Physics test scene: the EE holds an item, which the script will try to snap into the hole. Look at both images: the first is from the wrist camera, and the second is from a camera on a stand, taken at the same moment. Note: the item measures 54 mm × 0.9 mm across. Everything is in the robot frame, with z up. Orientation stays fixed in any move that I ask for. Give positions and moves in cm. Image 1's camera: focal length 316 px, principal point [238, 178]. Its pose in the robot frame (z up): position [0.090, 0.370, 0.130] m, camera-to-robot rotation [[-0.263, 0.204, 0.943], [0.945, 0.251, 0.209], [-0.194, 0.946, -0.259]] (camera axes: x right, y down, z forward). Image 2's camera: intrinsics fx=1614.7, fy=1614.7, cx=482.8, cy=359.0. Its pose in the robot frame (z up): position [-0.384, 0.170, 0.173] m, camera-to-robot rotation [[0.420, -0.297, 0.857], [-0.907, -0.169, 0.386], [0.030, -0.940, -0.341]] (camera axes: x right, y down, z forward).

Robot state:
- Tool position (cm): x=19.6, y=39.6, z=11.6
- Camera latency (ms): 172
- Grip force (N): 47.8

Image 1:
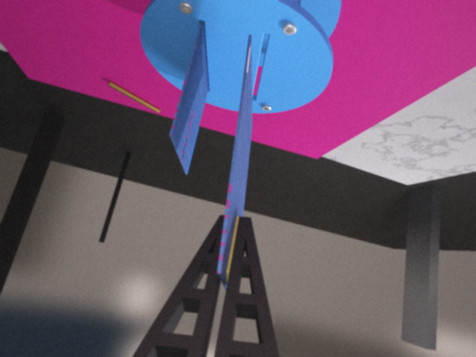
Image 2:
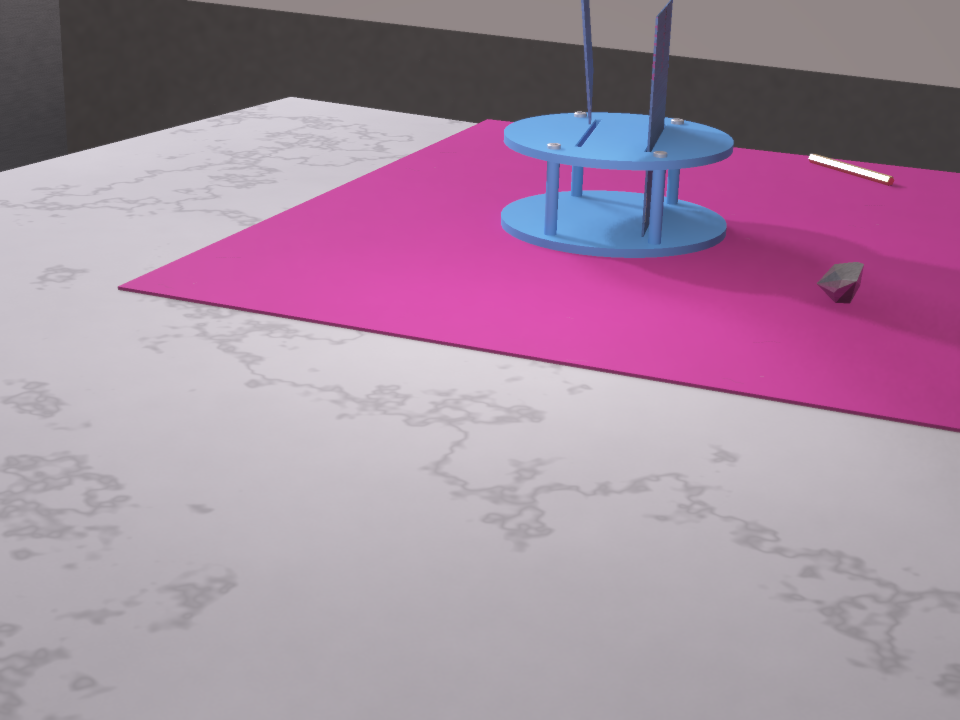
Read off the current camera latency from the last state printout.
172 ms
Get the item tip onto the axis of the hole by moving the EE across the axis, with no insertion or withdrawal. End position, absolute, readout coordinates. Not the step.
x=20.8, y=40.1, z=11.6
